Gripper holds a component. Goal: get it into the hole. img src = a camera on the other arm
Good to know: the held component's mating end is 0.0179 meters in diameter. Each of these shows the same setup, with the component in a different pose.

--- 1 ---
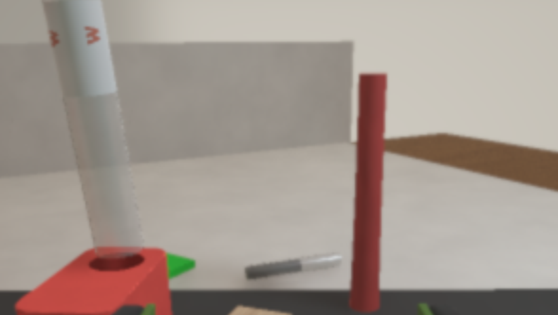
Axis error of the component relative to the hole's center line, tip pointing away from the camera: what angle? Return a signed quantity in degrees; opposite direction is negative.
1
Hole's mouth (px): (117, 261)
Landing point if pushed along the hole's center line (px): (121, 261)
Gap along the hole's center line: 4 mm

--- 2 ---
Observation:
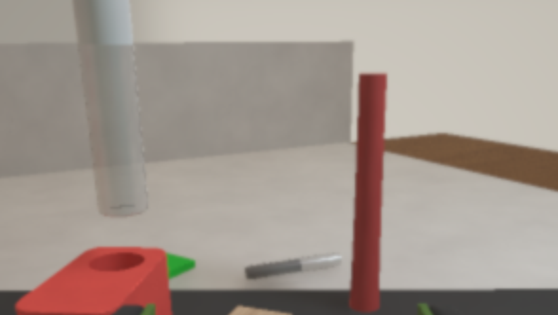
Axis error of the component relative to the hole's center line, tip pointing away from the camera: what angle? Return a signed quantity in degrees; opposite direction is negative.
0
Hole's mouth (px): (117, 261)
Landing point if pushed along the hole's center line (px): (129, 260)
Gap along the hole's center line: 19 mm

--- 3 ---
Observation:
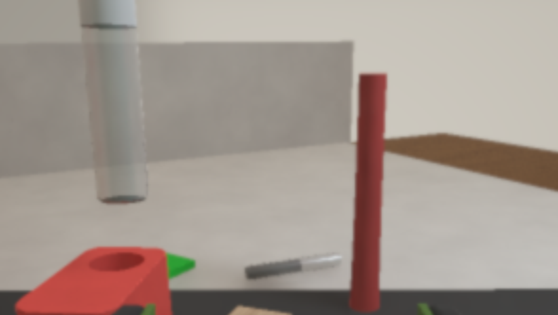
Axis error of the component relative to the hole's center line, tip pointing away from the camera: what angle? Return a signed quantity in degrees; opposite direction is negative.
-3
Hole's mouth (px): (117, 261)
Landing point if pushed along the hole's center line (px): (130, 264)
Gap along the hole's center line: 25 mm

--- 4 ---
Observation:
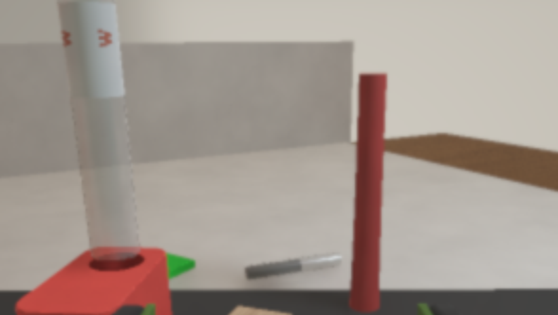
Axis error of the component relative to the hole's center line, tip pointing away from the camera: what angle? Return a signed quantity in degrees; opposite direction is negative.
0
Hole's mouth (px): (117, 261)
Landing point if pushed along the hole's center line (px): (117, 261)
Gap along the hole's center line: 3 mm

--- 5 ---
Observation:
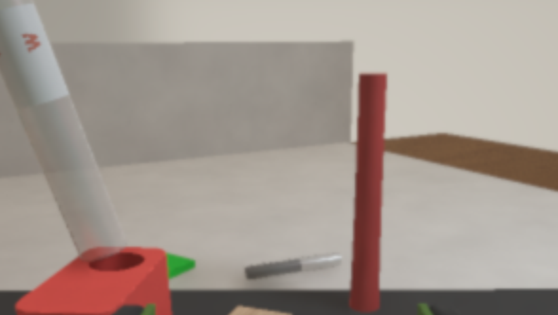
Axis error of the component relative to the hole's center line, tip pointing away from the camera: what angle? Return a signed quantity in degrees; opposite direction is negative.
1
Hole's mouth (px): (117, 261)
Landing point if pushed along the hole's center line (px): (105, 260)
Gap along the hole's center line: 3 mm

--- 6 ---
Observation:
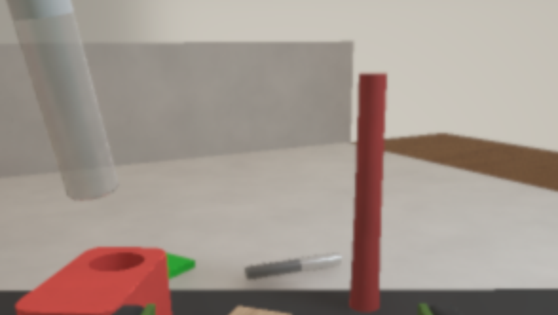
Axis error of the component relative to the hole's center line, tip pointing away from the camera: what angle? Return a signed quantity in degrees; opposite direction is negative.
7
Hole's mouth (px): (117, 261)
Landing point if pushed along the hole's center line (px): (103, 267)
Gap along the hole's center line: 29 mm

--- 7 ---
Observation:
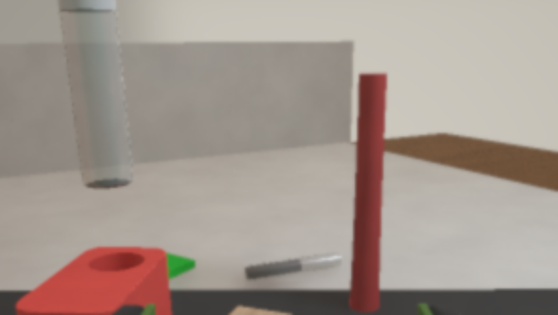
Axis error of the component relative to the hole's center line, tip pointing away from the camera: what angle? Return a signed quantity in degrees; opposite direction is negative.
0
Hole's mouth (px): (117, 261)
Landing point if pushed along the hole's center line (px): (117, 260)
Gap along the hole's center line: 30 mm
